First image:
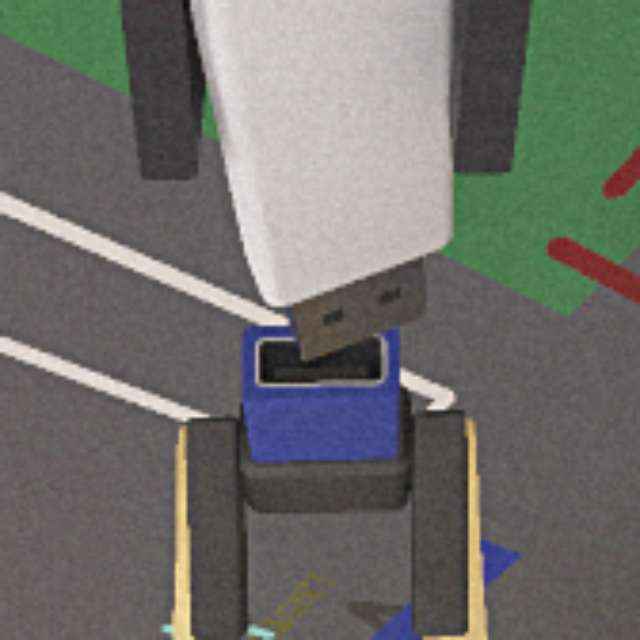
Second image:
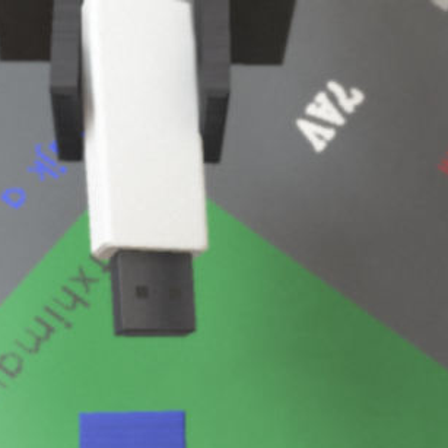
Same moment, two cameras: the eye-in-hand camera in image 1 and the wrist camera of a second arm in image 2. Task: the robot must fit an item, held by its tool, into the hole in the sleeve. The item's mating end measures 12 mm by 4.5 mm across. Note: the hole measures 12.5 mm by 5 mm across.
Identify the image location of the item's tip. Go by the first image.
[356, 321]
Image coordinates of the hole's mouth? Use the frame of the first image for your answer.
[320, 360]
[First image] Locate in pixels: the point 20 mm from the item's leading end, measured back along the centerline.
[342, 184]
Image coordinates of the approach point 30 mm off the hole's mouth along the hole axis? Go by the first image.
[306, 159]
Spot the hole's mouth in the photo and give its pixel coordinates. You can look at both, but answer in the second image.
[132, 415]
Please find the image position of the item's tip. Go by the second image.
[155, 334]
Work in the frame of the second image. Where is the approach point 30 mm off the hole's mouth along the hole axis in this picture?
[128, 223]
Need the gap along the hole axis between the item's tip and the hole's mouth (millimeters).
11.9
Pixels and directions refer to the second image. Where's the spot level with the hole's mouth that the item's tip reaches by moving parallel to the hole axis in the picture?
[157, 412]
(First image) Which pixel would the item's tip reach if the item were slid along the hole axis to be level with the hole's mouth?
[357, 388]
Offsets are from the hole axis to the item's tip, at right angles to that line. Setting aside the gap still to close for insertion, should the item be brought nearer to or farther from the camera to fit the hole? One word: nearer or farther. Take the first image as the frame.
farther
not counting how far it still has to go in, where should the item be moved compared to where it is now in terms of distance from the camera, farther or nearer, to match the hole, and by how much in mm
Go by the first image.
farther, 3.5 mm
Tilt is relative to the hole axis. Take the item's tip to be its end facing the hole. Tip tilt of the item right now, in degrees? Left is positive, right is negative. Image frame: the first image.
-2.4°
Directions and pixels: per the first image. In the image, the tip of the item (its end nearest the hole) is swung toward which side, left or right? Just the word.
right
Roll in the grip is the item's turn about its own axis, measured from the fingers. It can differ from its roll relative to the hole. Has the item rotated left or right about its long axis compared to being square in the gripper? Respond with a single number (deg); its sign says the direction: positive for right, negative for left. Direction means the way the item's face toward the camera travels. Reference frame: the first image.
19.7
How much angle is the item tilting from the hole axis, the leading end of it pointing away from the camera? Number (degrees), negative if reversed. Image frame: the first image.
2.0
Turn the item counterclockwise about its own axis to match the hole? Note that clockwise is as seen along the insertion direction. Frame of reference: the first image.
No
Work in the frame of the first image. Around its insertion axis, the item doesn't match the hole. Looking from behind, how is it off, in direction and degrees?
Counter-clockwise by 19.5°
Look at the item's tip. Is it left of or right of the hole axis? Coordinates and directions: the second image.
Right
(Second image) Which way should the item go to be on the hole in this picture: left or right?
left
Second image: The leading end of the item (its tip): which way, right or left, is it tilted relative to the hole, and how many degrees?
Right, 2.3°
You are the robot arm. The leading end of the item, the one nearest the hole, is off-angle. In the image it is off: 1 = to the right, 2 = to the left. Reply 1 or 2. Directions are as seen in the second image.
1
